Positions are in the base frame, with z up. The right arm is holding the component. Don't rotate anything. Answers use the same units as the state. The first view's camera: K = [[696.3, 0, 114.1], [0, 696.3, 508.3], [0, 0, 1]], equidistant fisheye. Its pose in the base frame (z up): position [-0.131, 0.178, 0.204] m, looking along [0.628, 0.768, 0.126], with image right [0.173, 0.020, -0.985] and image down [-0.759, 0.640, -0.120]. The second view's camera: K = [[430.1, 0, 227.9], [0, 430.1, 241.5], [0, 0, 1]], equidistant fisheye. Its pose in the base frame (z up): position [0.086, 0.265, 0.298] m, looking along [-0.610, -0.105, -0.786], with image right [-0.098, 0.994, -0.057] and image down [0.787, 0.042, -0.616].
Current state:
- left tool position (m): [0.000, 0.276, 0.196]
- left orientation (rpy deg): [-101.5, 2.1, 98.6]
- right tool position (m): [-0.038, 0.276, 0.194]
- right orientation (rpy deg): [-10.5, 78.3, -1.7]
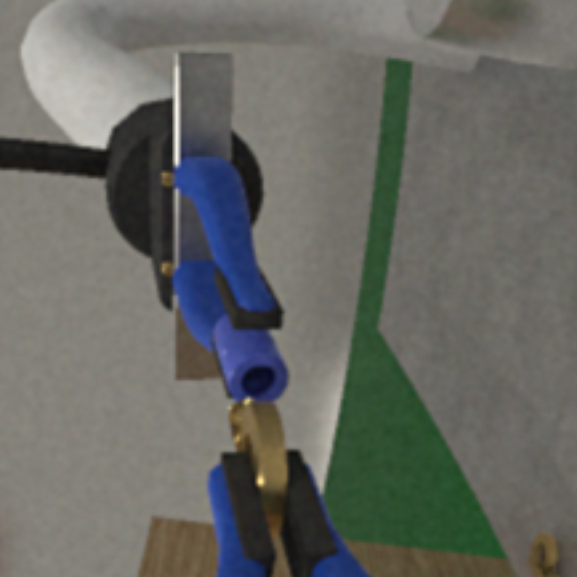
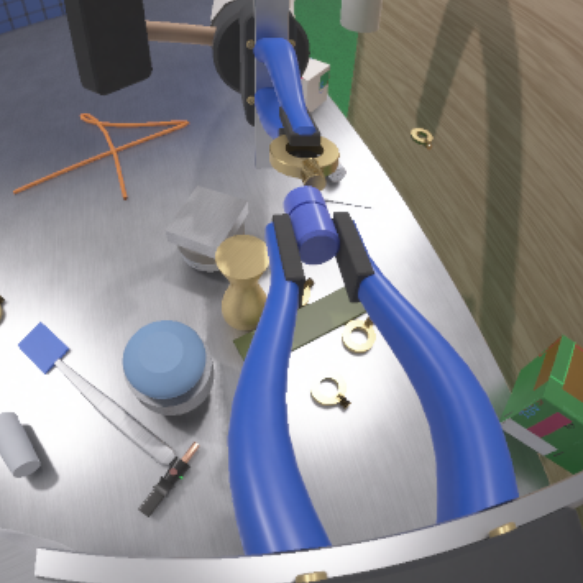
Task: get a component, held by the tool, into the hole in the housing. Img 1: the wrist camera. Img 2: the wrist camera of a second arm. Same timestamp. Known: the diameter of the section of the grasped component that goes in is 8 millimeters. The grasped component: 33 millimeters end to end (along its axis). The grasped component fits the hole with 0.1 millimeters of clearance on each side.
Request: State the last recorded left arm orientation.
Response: [-101.5, 2.1, 98.6]
